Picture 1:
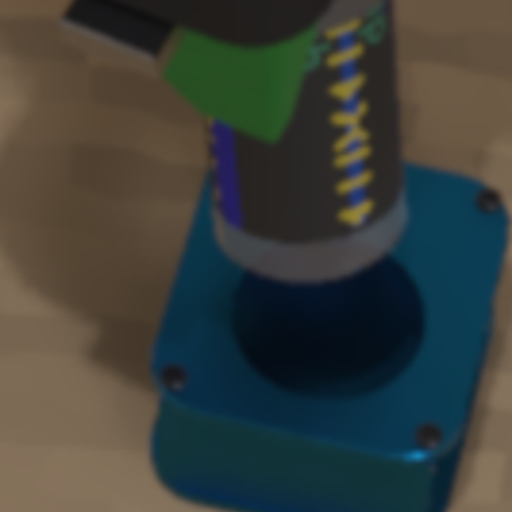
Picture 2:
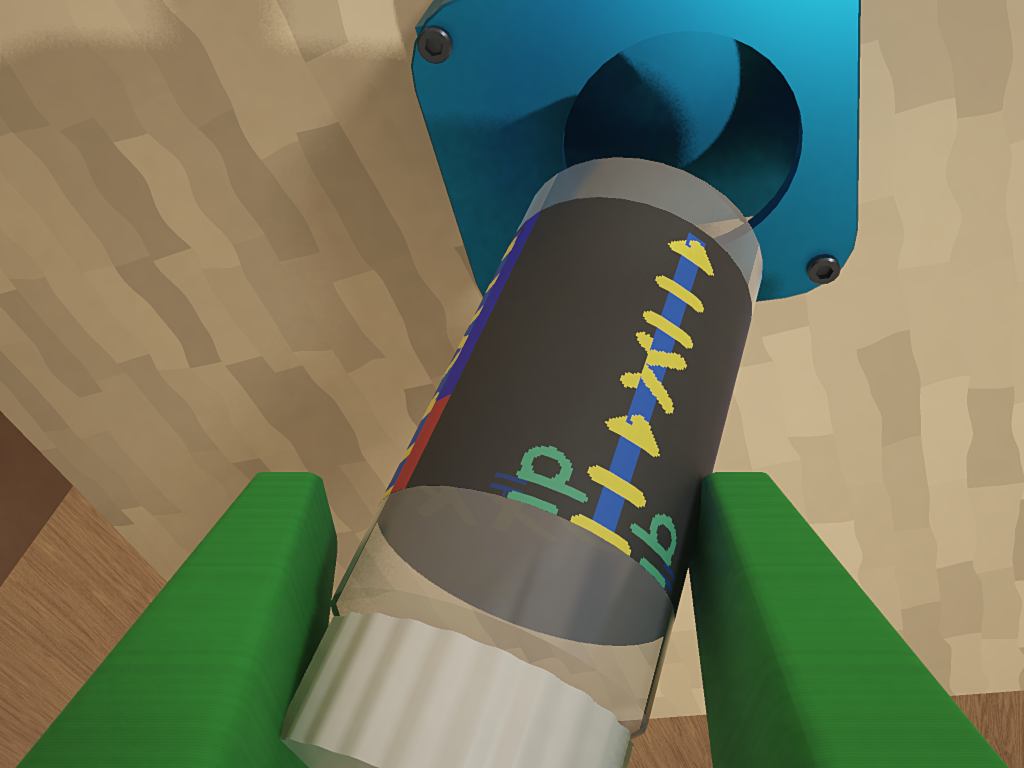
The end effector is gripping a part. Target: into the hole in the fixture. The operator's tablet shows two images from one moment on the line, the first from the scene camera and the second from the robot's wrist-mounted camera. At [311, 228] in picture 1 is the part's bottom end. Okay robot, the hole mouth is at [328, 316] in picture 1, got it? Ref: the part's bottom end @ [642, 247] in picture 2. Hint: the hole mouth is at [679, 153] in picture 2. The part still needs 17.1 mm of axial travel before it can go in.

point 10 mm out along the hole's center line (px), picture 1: [331, 286]
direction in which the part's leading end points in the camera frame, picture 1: [0.08, 0.73, 0.68]
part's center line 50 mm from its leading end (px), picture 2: [528, 549]
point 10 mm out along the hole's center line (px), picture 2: [681, 182]
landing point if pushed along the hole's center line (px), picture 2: [642, 193]
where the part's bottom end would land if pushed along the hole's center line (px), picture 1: [306, 281]

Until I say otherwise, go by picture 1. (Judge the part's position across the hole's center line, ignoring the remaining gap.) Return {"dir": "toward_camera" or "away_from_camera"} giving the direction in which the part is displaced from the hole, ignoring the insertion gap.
{"dir": "away_from_camera"}

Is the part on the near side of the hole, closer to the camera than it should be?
No

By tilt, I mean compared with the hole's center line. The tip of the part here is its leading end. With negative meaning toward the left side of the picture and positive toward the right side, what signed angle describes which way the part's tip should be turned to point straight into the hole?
-8°

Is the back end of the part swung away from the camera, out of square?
Yes

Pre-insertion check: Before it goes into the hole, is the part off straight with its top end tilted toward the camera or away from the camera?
Its top end is tilted 18° away from the camera.

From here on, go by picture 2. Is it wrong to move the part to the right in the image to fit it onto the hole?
No

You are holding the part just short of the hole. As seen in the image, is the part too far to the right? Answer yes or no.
No
